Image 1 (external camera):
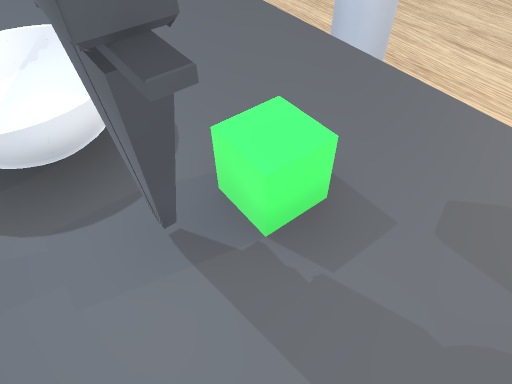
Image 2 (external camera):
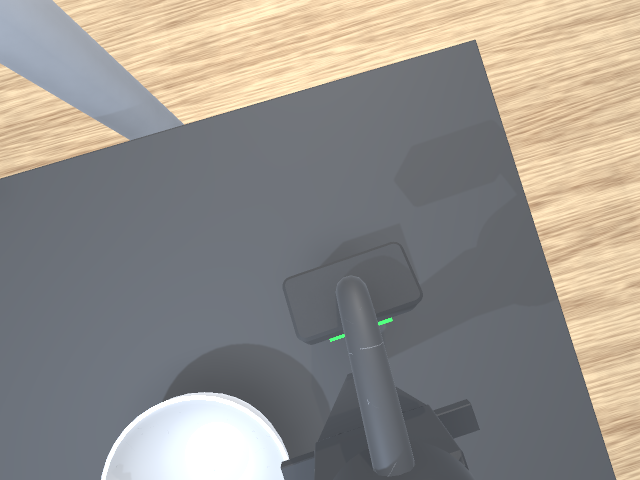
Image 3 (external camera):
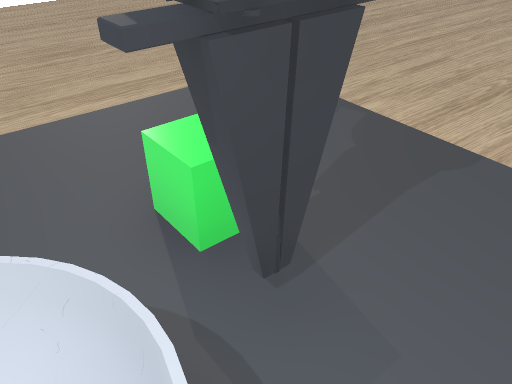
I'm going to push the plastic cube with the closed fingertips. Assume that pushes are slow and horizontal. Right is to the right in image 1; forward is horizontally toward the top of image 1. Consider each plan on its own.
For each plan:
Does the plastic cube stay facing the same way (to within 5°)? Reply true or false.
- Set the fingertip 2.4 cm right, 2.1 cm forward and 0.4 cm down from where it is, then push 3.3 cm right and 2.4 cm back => false
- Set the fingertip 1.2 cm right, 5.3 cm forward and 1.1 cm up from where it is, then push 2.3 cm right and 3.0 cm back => false
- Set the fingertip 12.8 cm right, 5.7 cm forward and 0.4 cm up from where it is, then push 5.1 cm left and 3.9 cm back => false
